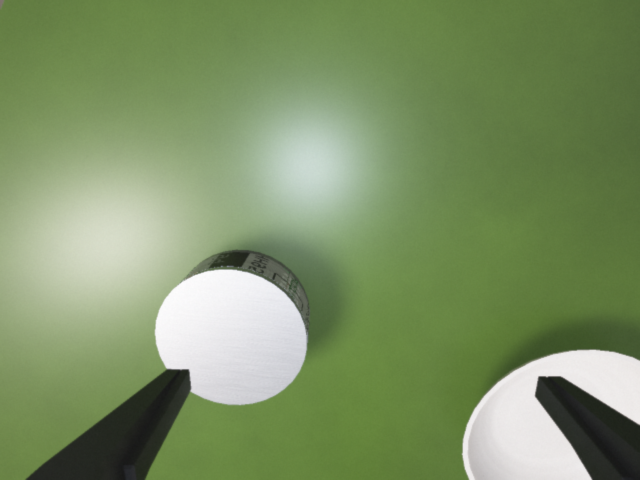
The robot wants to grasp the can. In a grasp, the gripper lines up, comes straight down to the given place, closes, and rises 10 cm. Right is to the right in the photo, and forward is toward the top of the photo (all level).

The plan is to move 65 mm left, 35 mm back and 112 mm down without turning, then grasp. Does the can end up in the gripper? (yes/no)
yes

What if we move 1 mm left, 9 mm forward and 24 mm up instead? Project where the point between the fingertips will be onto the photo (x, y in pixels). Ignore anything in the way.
(367, 413)

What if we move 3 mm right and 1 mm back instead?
(372, 384)

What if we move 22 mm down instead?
(356, 341)

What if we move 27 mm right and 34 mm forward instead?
(464, 275)

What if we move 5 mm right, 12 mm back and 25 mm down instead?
(367, 367)

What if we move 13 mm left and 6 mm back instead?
(317, 399)

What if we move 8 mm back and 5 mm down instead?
(359, 394)
